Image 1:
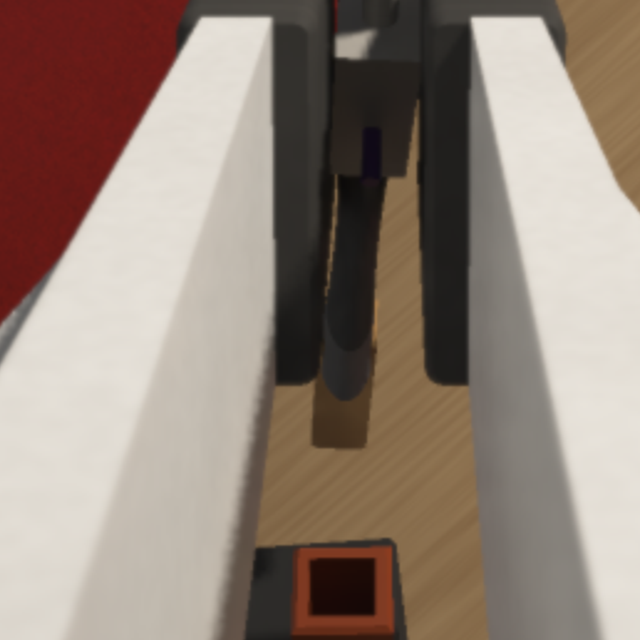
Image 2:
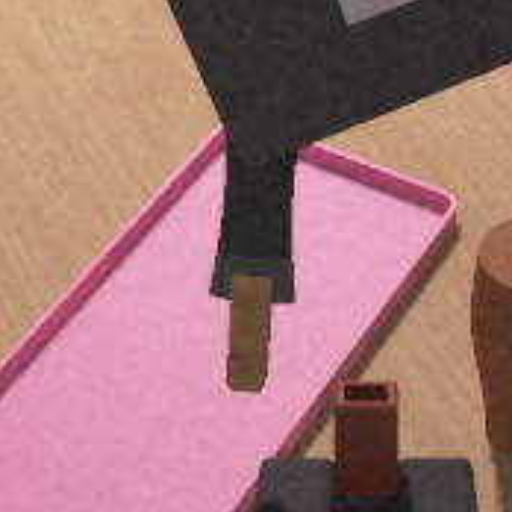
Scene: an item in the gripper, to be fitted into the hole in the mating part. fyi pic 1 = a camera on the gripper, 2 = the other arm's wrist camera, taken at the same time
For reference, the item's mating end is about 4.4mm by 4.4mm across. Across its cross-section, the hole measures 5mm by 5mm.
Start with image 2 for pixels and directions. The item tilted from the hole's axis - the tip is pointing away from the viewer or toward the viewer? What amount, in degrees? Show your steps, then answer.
Tip at (246,387)
20 mm back along its center line: (257,213)
If it were straight, that would be at (237,216)
The difference has a component of 3.5 px away from the viewer
At about 2.58 px/mm, that's 3.5 / 2.58 = 1.4 mm
Its tail end leans asin(1.4 / 20) = 4° that way, so its tip points toward the viewer
=> toward, 4°
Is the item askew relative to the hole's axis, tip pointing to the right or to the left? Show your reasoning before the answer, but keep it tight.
Tip at (246,387)
20 mm back along its center line: (257,213)
If it were straight, that would be at (237,216)
The difference has a component of 19.1 px to the right
At about 9.28 px/mm, that's 19.1 / 9.28 = 2.1 mm
Its tail end leans asin(2.1 / 20) = 6° that way, so its tip points to the left
=> left
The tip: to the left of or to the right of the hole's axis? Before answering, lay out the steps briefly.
Tip at (246,387), hole at (366,392)
Gap along the axis ≈ 0.8 mm
Pushed straight in, it lands at (246,393)
Its miss has a component of 119.5 px to the left
Scale that way ≈ 8.66 px/mm
Offset = 119.5 / 8.66 = 13.8 mm
=> left
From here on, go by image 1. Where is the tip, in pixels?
(338,431)
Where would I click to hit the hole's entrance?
(342,586)
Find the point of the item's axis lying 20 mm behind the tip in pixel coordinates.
(354,265)
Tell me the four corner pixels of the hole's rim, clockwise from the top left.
(309,558), (375,557), (376,615), (307,616)
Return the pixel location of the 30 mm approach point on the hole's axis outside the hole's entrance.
(335,289)
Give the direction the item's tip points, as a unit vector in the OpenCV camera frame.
[-0.08, 0.80, 0.60]
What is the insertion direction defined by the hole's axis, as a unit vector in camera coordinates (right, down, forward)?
[0.00, 0.86, 0.52]
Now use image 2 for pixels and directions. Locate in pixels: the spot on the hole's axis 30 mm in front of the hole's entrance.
(366,128)
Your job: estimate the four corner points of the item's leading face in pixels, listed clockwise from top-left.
(233,381), (261,383), (259,393), (230,390)
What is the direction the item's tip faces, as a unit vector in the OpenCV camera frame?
[-0.10, 0.91, 0.40]
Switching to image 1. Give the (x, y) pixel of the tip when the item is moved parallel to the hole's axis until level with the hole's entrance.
(338,438)
